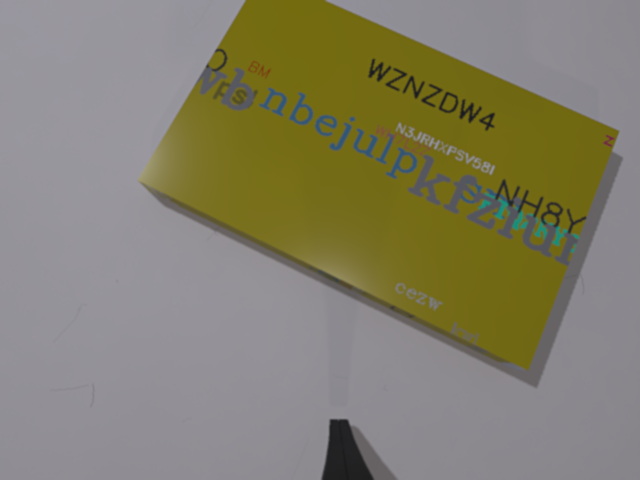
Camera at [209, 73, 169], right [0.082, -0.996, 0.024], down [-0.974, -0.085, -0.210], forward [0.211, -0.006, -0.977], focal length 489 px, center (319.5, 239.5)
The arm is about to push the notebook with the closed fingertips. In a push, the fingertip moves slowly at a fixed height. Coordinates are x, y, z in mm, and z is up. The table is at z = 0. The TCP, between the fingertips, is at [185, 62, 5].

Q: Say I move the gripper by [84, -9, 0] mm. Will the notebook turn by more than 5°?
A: No.
